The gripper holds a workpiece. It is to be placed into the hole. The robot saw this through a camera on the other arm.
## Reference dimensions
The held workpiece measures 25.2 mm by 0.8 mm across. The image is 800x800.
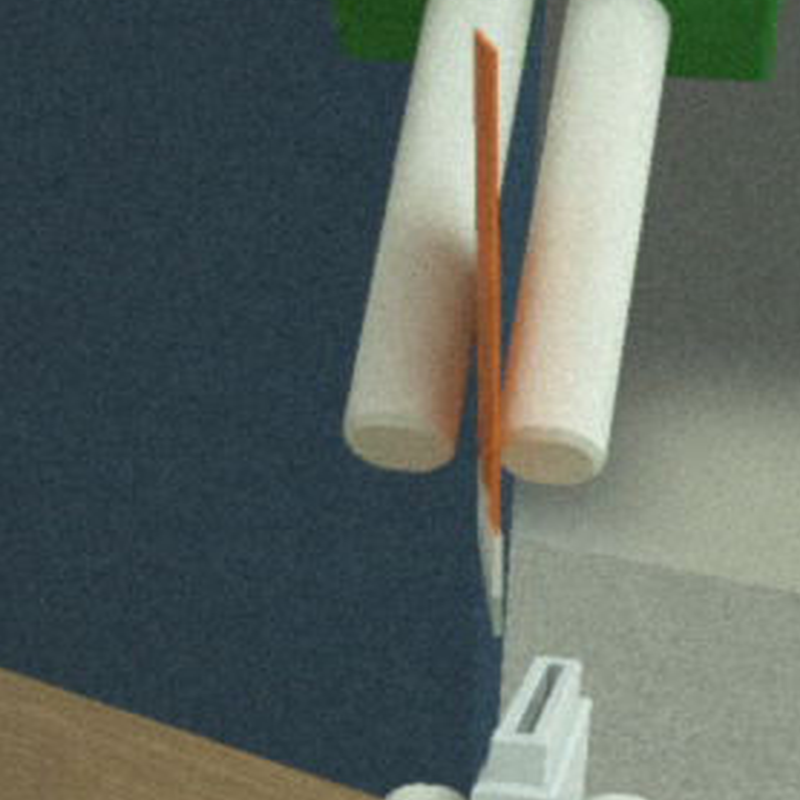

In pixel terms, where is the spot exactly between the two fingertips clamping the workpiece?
[471, 456]

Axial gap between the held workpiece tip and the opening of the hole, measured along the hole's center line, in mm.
13.2 mm

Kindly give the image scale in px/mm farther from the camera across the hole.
2.8

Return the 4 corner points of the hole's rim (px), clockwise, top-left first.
[548, 660], [563, 662], [530, 733], [513, 731]

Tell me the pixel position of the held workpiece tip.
[489, 584]

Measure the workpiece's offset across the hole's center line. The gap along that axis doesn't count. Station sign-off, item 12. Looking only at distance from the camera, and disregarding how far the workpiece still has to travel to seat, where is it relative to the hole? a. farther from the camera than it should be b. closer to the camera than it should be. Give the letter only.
b

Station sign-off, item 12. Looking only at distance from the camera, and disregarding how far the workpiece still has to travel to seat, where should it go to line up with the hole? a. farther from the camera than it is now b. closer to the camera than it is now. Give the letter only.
a

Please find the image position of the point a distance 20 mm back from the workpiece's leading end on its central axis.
[487, 387]

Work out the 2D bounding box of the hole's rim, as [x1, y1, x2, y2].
[513, 660, 563, 733]

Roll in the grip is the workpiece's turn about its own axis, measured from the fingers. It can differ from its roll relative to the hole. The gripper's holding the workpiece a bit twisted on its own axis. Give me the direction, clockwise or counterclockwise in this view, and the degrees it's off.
Counterclockwise, 14°

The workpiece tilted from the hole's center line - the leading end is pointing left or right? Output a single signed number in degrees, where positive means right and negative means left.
3

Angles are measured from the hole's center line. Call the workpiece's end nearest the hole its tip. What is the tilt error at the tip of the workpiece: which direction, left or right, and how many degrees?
Right, 3°

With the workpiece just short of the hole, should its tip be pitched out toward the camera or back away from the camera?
Out toward the camera

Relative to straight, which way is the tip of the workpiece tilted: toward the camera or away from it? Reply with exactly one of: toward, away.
away

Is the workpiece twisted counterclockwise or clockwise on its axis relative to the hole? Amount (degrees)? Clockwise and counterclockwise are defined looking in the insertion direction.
14 degrees counterclockwise

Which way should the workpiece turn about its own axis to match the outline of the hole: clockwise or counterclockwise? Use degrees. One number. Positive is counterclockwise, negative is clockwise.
-14

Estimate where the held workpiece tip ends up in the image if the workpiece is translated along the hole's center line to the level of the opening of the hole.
[483, 704]
